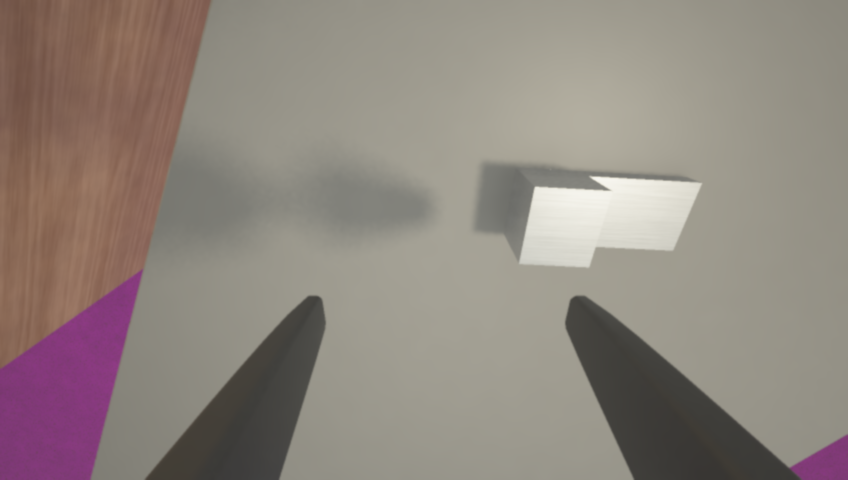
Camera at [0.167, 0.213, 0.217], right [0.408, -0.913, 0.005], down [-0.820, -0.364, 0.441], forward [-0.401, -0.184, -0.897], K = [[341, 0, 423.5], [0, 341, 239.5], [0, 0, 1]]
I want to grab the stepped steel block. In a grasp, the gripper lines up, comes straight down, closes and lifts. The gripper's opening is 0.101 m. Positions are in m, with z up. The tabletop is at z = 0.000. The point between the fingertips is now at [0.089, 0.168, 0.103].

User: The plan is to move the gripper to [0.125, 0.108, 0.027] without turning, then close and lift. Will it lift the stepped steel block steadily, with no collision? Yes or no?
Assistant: Yes

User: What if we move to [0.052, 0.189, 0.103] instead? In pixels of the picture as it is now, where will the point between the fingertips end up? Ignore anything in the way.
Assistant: [366, 356]

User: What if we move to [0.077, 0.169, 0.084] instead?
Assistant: [429, 304]
